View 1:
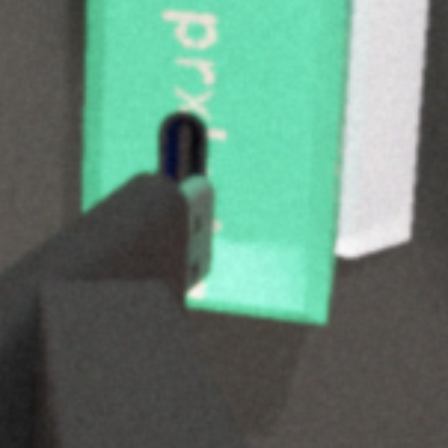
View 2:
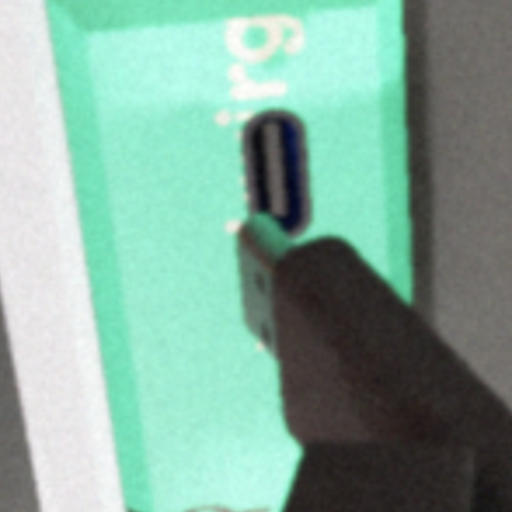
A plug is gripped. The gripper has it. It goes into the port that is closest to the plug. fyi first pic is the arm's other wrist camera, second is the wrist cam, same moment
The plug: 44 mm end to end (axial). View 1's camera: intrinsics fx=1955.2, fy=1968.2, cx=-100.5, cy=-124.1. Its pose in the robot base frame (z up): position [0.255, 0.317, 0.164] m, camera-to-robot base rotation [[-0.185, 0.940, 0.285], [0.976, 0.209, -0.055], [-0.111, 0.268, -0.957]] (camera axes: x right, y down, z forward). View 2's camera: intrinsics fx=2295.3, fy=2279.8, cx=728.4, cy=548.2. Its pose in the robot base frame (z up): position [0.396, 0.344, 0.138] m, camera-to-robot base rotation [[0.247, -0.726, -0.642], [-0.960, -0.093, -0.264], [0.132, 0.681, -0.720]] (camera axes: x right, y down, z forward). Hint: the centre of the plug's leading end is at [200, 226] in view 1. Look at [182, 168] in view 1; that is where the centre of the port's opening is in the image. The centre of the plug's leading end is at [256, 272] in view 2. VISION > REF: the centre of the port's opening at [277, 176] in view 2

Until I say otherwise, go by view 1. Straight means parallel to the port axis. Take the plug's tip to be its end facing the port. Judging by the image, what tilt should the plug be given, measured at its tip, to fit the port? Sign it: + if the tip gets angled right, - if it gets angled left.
-18°
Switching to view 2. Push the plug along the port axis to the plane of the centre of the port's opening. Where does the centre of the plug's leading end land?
[231, 180]
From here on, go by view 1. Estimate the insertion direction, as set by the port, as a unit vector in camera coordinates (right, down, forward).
[0.28, -0.26, 0.92]
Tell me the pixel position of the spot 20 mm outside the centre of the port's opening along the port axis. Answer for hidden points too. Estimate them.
[140, 283]
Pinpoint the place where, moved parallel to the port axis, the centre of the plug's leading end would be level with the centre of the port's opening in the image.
[216, 174]
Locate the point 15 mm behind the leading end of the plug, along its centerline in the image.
[103, 306]
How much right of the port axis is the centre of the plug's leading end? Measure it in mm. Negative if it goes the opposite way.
3
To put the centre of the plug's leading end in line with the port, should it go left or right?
left
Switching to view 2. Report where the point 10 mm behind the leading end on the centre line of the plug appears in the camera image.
[340, 365]
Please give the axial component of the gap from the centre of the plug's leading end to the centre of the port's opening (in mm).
10
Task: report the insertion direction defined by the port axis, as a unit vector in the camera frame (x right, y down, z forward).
[-0.30, -0.66, 0.69]
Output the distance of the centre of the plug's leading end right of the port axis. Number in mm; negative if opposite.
-3
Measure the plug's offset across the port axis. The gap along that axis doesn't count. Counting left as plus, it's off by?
3 mm
